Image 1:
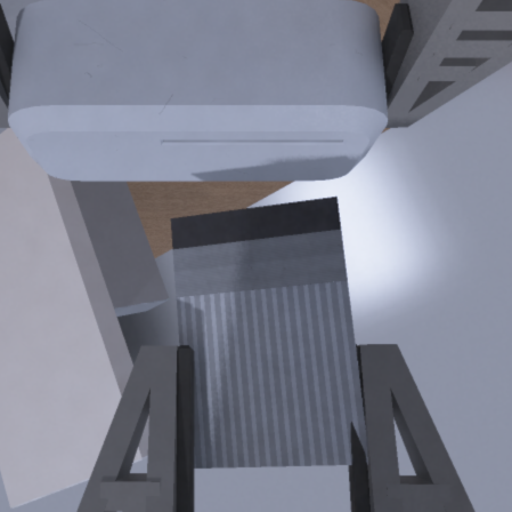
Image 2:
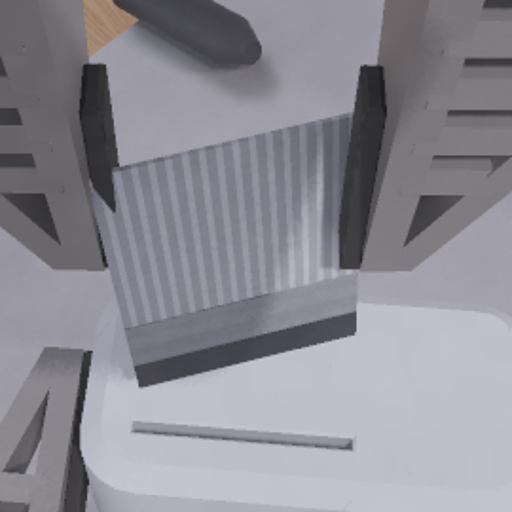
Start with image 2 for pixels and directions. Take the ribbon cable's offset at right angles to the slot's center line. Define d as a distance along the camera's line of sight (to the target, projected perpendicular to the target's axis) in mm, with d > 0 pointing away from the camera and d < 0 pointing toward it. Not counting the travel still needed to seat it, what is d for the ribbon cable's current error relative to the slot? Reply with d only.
4.8

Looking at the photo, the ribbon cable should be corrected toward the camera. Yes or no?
Yes

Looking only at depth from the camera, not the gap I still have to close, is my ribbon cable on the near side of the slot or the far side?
It's on the far side.

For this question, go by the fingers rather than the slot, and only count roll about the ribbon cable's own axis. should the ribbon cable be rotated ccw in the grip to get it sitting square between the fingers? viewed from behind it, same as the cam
no

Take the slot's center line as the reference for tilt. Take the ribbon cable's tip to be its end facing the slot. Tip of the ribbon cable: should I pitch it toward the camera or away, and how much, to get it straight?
Away, 4°

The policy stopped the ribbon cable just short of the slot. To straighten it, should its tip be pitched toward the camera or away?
Its tip should be pitched away from the camera.

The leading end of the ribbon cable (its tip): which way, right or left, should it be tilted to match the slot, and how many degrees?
Left, 4°

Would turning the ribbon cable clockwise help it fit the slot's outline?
Yes.

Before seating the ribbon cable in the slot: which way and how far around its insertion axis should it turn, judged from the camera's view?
clockwise 19°

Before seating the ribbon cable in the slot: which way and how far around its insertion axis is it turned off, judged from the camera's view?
counterclockwise 19°
